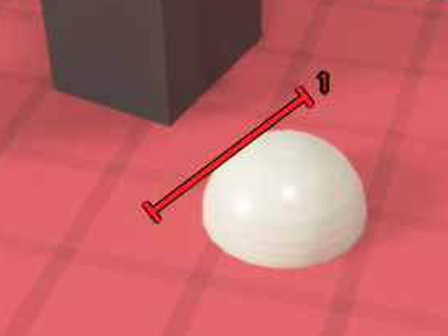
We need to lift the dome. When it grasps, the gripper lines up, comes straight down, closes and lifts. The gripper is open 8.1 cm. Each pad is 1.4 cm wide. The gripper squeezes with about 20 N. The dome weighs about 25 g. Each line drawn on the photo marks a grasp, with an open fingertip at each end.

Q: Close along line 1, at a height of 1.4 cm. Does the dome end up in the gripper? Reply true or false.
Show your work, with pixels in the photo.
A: Open fingertips: [152, 211] and [304, 96]
Way in: clear.
The fingers overlap it by 0.8 cm from their tips.
They meet a corner or a slope.
That's too steep for friction to hold.
Answer: false
